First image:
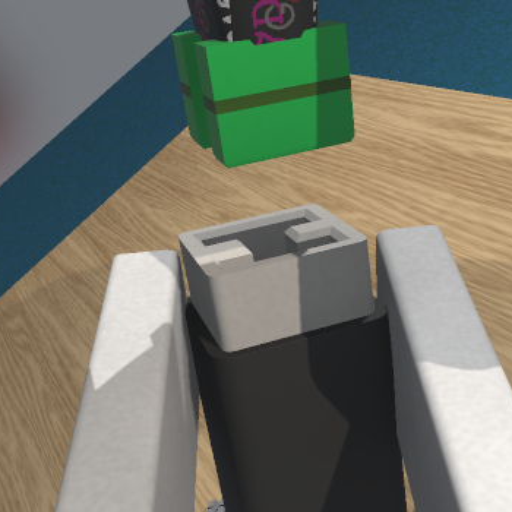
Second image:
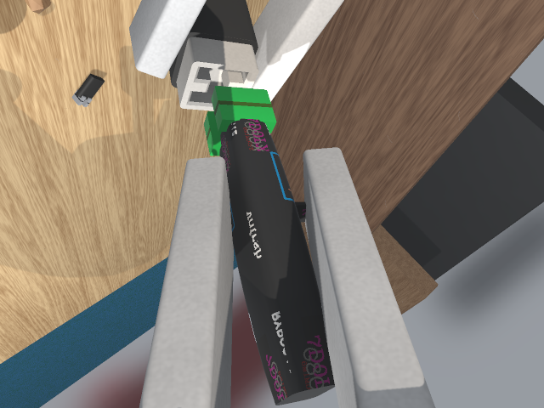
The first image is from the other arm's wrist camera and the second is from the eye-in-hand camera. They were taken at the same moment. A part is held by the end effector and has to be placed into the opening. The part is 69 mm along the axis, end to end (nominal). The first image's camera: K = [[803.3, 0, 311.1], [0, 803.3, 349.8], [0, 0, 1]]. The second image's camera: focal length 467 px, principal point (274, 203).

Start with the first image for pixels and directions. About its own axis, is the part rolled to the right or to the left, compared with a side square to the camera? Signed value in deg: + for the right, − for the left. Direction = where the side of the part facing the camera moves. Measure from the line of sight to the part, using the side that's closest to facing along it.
17.1
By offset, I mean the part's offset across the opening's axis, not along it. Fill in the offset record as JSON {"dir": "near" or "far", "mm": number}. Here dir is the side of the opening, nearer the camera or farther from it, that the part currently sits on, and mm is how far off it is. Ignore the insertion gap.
{"dir": "near", "mm": 7}
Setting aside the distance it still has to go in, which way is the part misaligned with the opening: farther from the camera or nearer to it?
Nearer
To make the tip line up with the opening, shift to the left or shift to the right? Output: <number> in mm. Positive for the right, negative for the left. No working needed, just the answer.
-2
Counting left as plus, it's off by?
-2 mm
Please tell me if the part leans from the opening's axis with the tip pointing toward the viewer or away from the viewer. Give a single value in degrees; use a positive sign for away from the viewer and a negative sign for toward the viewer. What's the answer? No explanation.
2.9
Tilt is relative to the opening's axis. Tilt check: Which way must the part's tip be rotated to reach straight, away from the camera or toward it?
The tip must be rotated 2.9° toward the camera.
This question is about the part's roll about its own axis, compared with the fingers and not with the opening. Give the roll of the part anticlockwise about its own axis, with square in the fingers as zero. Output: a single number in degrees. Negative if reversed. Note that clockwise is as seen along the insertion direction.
-20.6
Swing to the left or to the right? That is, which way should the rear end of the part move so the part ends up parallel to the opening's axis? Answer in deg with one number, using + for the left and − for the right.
0.8
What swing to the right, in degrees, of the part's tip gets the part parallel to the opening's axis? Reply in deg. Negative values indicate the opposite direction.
0.8
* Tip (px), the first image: (269, 141)
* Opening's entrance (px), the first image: (267, 236)
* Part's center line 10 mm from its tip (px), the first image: (255, 37)
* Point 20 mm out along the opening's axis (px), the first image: (238, 54)
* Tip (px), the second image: (234, 105)
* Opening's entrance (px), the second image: (218, 89)
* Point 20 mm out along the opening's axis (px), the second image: (230, 149)
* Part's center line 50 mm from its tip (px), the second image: (280, 293)
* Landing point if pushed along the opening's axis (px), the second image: (226, 69)
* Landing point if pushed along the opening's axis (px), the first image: (286, 254)
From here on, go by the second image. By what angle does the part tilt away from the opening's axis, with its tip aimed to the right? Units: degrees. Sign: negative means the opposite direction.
-1.2
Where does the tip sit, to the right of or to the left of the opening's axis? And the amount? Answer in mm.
Right, 3 mm
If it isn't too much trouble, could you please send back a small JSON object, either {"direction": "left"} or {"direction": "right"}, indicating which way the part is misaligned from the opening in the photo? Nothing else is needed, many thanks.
{"direction": "right"}
